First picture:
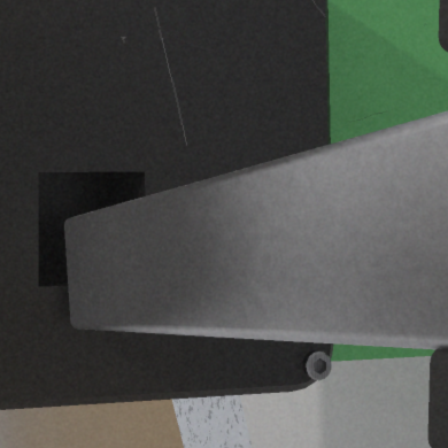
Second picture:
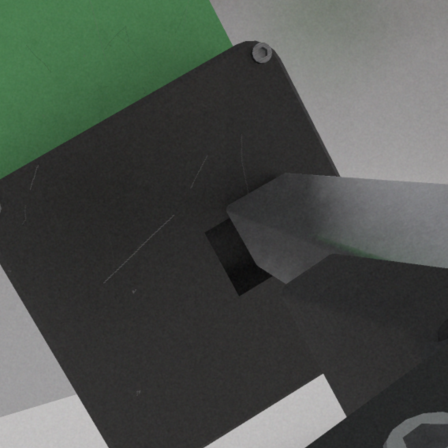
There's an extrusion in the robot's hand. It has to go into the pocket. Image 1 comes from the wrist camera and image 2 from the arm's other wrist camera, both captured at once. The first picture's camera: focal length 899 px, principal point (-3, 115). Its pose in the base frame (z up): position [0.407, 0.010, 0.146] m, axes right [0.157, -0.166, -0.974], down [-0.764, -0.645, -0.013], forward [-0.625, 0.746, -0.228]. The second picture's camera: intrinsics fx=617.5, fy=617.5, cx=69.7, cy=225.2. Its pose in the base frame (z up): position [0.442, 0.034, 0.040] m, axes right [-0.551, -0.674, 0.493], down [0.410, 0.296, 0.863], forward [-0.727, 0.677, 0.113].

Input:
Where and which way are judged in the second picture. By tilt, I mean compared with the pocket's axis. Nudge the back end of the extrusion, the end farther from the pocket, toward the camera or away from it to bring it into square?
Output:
Away from it

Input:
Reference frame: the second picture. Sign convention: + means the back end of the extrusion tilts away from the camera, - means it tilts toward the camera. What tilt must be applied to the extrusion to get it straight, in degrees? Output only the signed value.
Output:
+8

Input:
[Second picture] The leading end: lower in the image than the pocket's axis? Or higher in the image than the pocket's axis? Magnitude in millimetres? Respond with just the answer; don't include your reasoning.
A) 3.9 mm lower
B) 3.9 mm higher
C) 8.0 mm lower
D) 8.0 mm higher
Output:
D

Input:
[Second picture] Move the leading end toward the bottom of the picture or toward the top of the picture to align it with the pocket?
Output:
down

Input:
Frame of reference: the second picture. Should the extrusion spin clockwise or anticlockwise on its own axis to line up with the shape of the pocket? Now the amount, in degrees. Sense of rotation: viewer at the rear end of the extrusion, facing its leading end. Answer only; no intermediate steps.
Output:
clockwise, 1°

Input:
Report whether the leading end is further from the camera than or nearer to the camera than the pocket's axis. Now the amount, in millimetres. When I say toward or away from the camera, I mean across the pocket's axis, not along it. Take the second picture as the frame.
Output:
further, 3.2 mm

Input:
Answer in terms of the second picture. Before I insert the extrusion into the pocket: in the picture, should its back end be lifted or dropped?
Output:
Lifted

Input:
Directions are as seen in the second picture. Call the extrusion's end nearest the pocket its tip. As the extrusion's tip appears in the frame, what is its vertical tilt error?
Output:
Tip tilted up

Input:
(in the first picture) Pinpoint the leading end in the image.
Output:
(118, 270)

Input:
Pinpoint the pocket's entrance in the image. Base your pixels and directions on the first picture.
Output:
(92, 228)

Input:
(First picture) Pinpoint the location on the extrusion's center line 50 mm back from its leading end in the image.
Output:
(266, 255)

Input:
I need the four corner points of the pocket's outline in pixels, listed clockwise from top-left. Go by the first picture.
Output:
(38, 172), (144, 171), (145, 283), (38, 286)

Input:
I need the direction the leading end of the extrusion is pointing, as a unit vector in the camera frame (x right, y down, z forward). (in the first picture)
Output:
[-0.26, 0.20, 0.94]

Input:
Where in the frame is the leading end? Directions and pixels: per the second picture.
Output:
(273, 220)

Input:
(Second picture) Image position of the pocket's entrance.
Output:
(253, 246)

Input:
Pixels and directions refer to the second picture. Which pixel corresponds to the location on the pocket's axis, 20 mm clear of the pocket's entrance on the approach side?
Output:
(286, 253)

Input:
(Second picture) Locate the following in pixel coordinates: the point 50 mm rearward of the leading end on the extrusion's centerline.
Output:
(346, 245)

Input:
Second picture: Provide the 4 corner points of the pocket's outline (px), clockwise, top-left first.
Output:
(204, 232), (267, 195), (301, 259), (239, 296)

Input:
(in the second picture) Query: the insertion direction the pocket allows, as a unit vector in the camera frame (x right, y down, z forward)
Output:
[-0.12, -0.06, 0.99]

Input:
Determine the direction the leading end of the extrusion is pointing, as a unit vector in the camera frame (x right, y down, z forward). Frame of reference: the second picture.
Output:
[0.04, -0.11, 0.99]

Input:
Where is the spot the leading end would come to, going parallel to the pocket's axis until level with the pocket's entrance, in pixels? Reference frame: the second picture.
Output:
(269, 219)

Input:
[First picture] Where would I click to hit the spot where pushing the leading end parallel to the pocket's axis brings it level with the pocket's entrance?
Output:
(113, 269)
